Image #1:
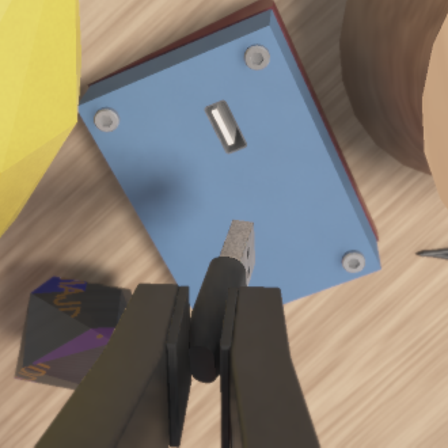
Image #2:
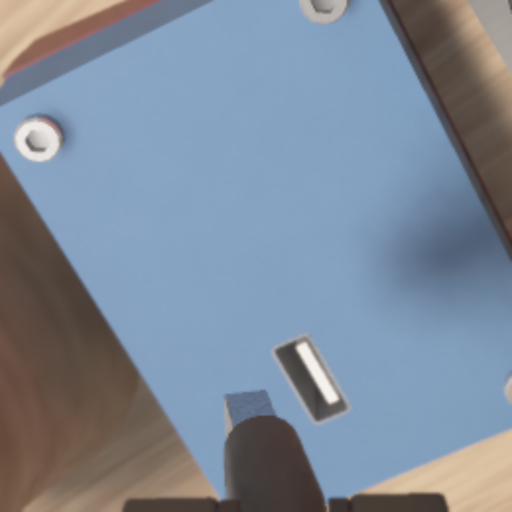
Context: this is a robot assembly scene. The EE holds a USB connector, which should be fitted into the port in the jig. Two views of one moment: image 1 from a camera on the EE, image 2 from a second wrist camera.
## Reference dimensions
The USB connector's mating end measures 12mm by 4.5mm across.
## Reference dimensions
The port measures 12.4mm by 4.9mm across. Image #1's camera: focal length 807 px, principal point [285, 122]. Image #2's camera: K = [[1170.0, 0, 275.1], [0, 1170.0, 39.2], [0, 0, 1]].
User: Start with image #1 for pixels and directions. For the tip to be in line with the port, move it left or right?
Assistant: Left

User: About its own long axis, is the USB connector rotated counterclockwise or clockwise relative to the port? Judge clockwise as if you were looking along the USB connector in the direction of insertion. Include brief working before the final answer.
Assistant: Across its tip, its midline runs from [233, 239] to [254, 242]
Matched to the port, that would run from [234, 243] to [253, 239]
So it's rolled about 25° clockwise
=> Clockwise

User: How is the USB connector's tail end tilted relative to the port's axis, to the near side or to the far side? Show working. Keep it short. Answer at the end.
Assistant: If it were straight, the USB connector would be seen about 31° from end-on
It's seen about 47° from end-on
Its tail end leans 47 - 31 = 16° to the far side, so its tip points to the near side
=> Far side

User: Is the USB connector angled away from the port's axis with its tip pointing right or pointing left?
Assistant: Right

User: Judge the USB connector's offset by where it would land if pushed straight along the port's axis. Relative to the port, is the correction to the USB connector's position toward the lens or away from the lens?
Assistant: Toward the lens
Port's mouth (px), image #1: [225, 127]
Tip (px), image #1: [244, 241]
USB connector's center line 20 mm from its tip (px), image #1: [218, 316]
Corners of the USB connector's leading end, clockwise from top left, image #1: [232, 218], [254, 221], [255, 262], [234, 259]
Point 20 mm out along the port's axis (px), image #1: [217, 164]
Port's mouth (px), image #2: [311, 379]
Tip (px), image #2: [248, 448]
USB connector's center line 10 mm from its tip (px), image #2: [261, 490]
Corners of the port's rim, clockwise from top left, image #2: [273, 349], [306, 335], [349, 408], [316, 422]
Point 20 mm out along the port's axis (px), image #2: [312, 481]
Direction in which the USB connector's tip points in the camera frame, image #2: [-0.15, -0.06, 0.99]
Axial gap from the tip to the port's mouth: 30.3 mm
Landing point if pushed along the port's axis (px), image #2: [258, 296]
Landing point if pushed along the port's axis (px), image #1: [252, 175]

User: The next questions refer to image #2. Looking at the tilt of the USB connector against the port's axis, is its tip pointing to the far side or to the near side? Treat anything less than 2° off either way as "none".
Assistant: Far side

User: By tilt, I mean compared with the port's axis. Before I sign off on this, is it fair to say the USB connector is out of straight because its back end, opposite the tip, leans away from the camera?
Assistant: No
